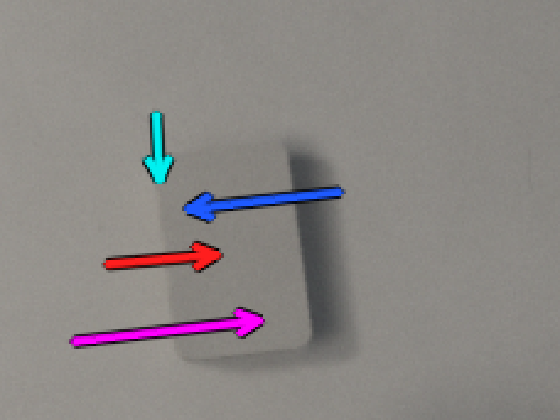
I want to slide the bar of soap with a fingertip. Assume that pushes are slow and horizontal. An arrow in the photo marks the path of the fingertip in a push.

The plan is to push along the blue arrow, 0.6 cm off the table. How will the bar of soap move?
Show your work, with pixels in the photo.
The push goes from (339, 192) to (189, 208).
In the photo, it goes mostly left.
The center of mass is at (230, 252).
The push's line passes above the center of mass.
Pushing left, above the center of mass, turns it counterclockwise.
Answer: It slides, and turns counterclockwise by about 40° (seen from above).
